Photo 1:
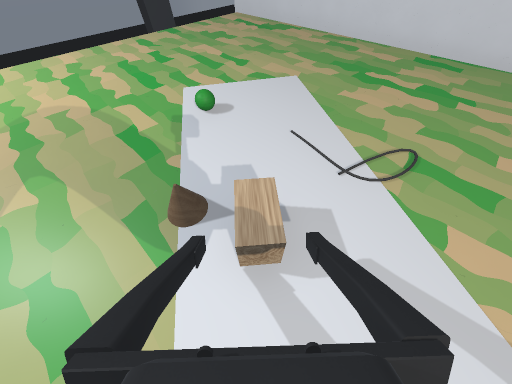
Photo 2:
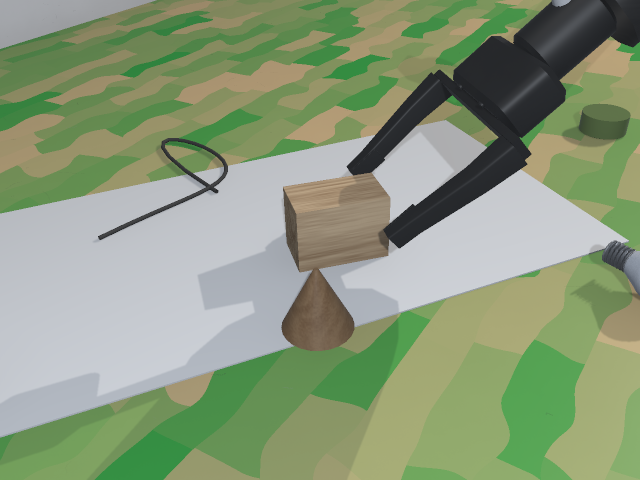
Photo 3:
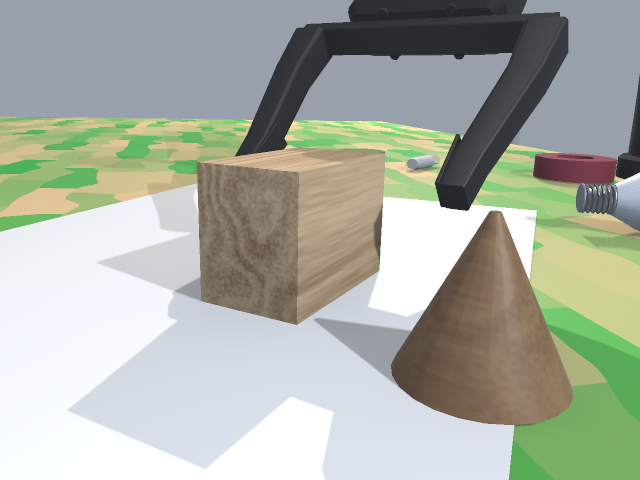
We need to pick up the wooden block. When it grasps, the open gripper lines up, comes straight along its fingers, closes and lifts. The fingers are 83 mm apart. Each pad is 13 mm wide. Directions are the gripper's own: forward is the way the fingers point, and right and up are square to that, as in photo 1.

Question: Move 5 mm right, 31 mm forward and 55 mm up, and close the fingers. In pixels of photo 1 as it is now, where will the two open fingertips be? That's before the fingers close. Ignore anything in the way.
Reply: (214, 171) and (304, 169)

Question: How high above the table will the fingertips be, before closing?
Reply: 58 mm

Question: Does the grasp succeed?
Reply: No.

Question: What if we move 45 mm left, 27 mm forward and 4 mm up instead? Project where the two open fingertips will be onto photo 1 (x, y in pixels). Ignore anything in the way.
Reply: (164, 227) and (251, 224)

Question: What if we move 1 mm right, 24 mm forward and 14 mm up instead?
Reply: (211, 217) and (300, 214)
